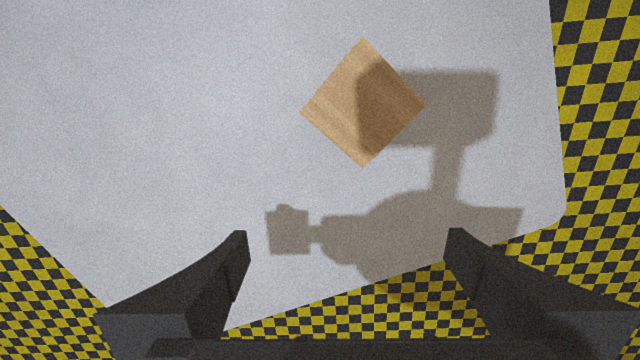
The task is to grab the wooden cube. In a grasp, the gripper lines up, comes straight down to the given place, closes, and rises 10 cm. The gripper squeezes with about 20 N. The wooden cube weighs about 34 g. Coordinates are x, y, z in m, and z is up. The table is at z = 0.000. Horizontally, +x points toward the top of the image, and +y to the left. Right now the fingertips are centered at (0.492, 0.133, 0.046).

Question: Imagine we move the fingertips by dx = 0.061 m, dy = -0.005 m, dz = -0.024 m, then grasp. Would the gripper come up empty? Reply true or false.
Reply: false
